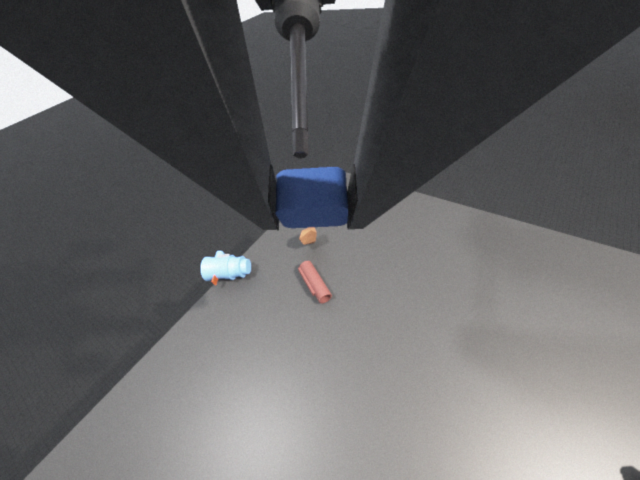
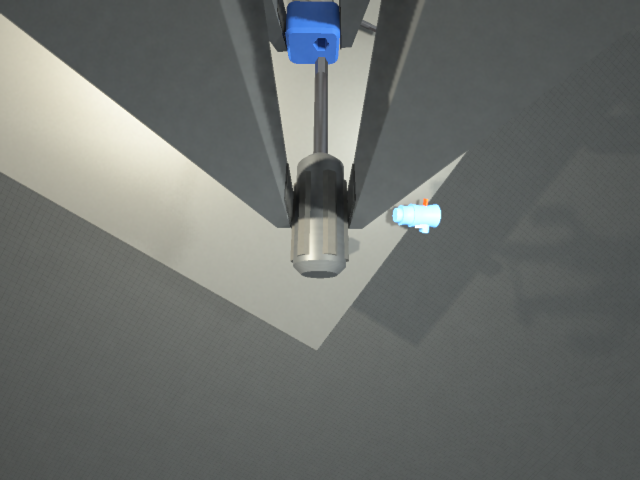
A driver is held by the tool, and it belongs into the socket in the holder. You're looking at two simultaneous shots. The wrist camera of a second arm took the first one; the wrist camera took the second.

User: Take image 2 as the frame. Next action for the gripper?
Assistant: Swing the driver's rear end 8° further from the camera, pivoting on its leading end. Then guide it straight in.
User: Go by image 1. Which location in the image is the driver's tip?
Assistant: (300, 155)
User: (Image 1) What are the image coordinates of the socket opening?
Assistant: (301, 177)
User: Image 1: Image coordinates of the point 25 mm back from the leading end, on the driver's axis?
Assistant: (299, 97)
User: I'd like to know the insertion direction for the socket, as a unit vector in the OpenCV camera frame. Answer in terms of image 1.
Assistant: [0.02, 0.96, -0.28]
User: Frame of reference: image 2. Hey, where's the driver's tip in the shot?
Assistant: (321, 61)
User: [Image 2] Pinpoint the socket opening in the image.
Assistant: (321, 44)
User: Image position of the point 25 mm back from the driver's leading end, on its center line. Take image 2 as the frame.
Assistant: (321, 102)
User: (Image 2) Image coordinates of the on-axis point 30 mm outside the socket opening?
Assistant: (320, 99)
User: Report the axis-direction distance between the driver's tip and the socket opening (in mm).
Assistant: 9.5
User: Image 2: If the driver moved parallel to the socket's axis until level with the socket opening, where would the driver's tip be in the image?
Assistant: (321, 44)
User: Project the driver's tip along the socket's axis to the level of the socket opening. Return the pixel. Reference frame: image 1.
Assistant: (300, 177)
